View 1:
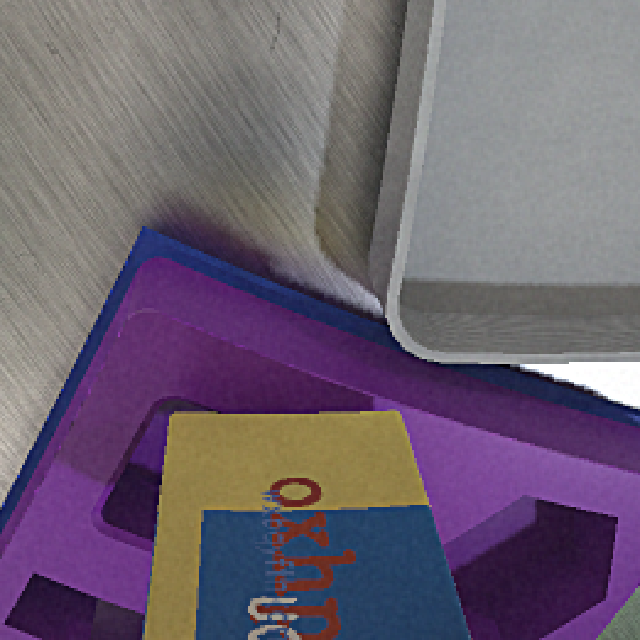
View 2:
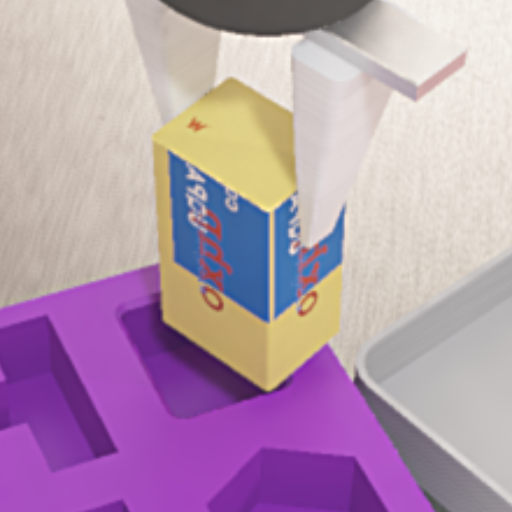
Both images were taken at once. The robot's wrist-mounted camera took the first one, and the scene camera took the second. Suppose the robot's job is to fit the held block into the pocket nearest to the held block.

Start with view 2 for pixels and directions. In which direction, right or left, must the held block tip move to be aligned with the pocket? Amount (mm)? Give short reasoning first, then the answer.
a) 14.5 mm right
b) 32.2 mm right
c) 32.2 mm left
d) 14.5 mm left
Tip at (251, 324), pocket at (202, 344)
Gap along the axis ≈ 6.4 mm
Pushed straight in, it lands at (250, 339)
Its miss has a component of 47.1 px right
Scale that way ≈ 3.25 px/mm
Offset = 47.1 / 3.25 = 14.5 mm
=> d

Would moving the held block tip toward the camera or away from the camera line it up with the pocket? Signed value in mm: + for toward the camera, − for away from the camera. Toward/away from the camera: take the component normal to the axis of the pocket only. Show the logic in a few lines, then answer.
View 2: tip at (251, 324), pocket at (202, 344)
View 1: tip at (282, 478), pocket at (234, 505)
Let g be the gap along the axis, d the offset away from view 2's camera, and s the offset to the right in view 2
s ≈ 14.5 mm
In view 2 it looks 6.4 mm out along the axis: 0.68 g + 0.73 d - 0.01 s = 6.4
In view 1 it looks -5.3 mm out along the axis: 0.6 g - 0.62 d - 0.5 s = -5.3
Solving: g = 6.4 mm, d = 3.0 mm
=> +3.0

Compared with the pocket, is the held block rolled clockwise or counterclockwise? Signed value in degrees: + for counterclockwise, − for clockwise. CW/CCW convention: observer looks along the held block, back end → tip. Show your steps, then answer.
Across its tip, its midline runs from (198, 289) to (304, 360)
Matched to the pocket, that would run from (222, 277) to (280, 374)
So it's rolled about 24° counterclockwise
=> +24

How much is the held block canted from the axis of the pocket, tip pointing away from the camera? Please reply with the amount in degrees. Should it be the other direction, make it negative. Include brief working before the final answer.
If it were straight, the held block would be seen about 44° from end-on
It's seen about 42° from end-on
Its back end leans 44 - 42 = 2° toward the camera, so its tip points away from the camera
=> +2

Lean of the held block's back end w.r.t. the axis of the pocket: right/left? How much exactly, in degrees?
Left, 2 degrees

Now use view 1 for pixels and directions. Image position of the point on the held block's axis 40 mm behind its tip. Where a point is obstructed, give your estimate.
(293, 617)

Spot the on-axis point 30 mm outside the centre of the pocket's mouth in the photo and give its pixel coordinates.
(235, 595)

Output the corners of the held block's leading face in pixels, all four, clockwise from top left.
(171, 412), (399, 410), (383, 532), (172, 534)

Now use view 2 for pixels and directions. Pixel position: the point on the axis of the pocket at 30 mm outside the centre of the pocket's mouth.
(204, 274)

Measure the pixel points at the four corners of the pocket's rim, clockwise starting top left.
(117, 308), (227, 276), (290, 381), (176, 417)

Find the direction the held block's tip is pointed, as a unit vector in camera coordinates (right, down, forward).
[0.02, 0.59, 0.81]

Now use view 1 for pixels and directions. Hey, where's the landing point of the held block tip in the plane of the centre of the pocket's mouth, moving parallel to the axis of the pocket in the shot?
(280, 461)

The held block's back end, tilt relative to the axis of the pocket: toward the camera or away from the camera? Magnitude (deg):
Away, 3 degrees

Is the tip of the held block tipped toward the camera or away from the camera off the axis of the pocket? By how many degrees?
Toward, 3 degrees

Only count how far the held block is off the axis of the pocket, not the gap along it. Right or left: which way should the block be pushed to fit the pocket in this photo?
It should be pushed to the left.
